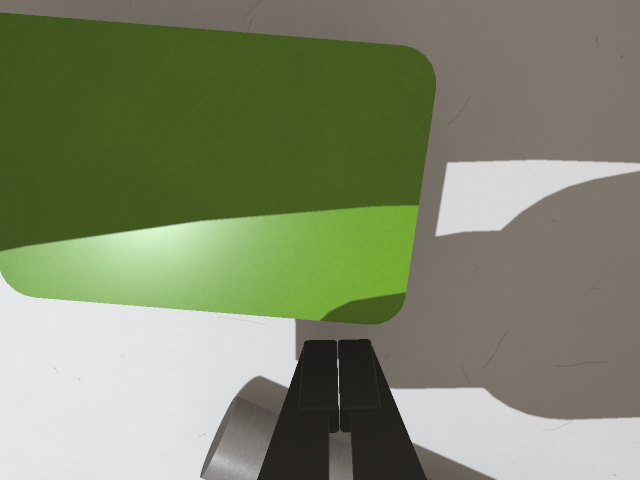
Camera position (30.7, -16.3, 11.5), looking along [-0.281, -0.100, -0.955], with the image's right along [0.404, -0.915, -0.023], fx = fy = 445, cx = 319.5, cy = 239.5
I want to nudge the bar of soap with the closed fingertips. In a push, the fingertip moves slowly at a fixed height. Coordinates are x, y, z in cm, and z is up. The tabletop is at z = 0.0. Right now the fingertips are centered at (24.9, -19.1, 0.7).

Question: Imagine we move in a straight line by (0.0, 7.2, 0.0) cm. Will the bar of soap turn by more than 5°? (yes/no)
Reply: yes

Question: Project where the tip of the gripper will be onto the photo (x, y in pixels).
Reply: (82, 246)

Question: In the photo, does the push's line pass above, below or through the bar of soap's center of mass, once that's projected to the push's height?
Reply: Below it

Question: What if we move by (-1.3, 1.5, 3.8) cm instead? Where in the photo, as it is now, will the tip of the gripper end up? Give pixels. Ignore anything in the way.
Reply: (243, 475)

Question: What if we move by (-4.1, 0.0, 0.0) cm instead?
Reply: (281, 459)

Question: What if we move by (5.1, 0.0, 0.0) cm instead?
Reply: (425, 180)
